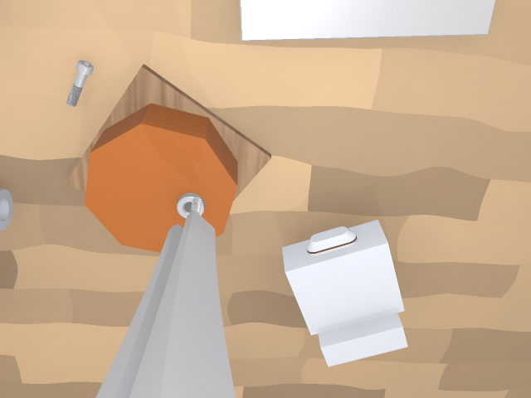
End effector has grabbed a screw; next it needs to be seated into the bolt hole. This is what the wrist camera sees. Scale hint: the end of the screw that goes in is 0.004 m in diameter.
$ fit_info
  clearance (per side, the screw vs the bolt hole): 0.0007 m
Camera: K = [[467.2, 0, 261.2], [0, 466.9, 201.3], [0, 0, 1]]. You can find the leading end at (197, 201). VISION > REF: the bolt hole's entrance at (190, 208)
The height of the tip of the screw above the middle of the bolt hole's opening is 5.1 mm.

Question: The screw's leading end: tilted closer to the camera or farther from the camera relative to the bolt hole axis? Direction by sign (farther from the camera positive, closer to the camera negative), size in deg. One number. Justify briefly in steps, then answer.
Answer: If it were straight, the screw would be seen about 32° from end-on
It's seen about 34° from end-on
Its tail end leans 34 - 32 = 2° farther from the camera, so its leading end points closer to the camera
Final answer: -2
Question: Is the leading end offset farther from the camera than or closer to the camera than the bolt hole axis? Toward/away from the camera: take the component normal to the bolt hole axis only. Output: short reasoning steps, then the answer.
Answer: Leading end at (197, 201), bolt hole at (190, 208)
Gap along the axis ≈ 5.1 mm
Pushed straight in, it lands at (198, 194)
Its miss has a component of 15.2 px closer to the camera
Scale that way ≈ 2.07 px/mm
Offset = 15.2 / 2.07 = 7.3 mm
Final answer: closer
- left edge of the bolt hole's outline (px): (184, 207)
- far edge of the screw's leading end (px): (196, 205)
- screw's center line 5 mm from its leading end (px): (195, 208)
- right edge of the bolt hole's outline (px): (196, 209)
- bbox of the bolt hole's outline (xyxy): [183, 203, 196, 214]
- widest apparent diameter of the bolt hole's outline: 13 px
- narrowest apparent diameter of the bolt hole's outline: 11 px
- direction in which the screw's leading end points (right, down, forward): [-0.01, -0.55, 0.83]
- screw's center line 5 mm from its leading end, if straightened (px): (196, 208)
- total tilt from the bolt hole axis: 2°
